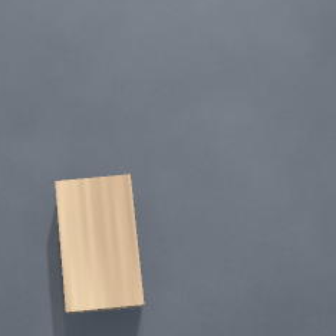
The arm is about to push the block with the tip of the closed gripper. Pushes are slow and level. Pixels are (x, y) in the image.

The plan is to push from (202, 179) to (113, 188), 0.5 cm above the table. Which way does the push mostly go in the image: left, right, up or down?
left

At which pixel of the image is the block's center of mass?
(99, 244)

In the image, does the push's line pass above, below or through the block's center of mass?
Above it

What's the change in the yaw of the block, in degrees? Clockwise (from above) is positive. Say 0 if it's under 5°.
-28
